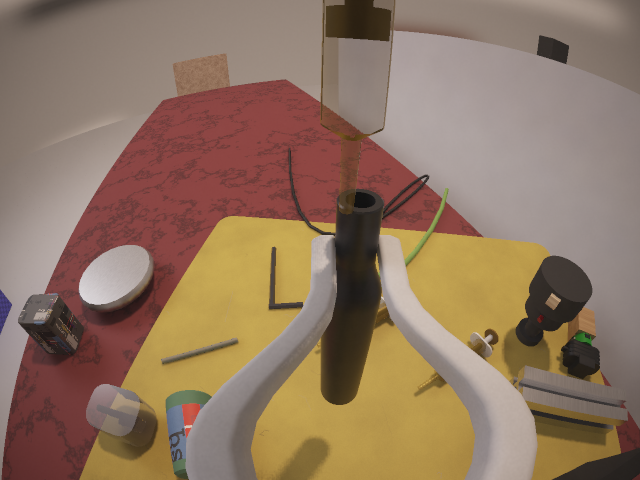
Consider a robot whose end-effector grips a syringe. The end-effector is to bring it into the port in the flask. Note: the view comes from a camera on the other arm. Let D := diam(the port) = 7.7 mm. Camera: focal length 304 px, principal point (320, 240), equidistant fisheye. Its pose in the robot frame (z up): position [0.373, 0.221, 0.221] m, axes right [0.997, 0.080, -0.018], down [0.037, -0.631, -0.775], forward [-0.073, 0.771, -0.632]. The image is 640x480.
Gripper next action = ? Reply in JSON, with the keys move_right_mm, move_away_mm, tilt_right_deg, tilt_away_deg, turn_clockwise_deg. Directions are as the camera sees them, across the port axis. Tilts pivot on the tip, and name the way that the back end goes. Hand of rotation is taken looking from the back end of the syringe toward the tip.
{"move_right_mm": 3.3, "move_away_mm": 5.6, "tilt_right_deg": -1, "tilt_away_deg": 0, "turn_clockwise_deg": 0}

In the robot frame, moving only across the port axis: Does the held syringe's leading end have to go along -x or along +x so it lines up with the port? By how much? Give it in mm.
3.6 mm +x

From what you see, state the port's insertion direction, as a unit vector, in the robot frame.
[-0.02, 0.00, -1.00]

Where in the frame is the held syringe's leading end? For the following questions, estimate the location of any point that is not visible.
(346, 210)

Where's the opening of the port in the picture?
(360, 199)

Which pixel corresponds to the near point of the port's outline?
(360, 208)

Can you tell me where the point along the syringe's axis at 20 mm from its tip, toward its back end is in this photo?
(352, 129)

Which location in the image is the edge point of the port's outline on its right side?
(375, 201)

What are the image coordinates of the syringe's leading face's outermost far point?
(346, 206)

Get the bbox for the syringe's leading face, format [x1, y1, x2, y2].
[339, 206, 353, 214]

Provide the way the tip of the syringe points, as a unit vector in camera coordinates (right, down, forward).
[-0.02, 0.77, 0.63]

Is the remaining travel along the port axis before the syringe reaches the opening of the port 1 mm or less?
yes
